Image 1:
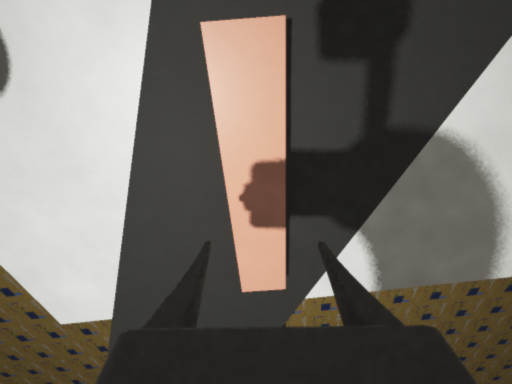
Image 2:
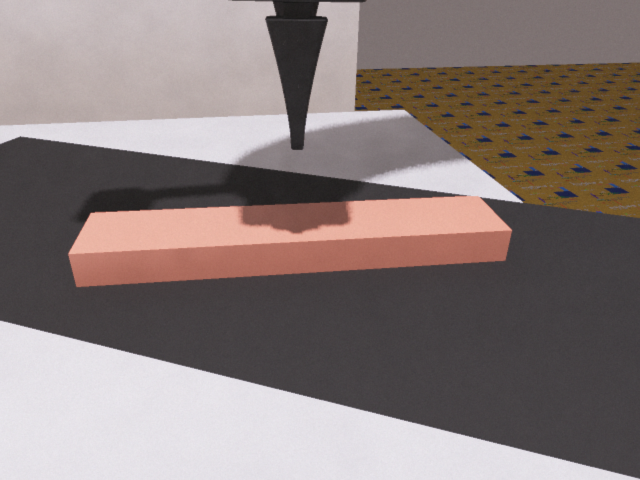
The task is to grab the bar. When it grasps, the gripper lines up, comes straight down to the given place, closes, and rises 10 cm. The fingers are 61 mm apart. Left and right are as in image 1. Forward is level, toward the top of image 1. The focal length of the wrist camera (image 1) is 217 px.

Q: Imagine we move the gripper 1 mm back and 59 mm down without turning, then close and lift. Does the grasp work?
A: Yes

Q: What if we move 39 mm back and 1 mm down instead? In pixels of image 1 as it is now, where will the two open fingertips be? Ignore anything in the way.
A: [217, 288] and [309, 287]

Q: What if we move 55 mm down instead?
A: [221, 194] and [299, 195]
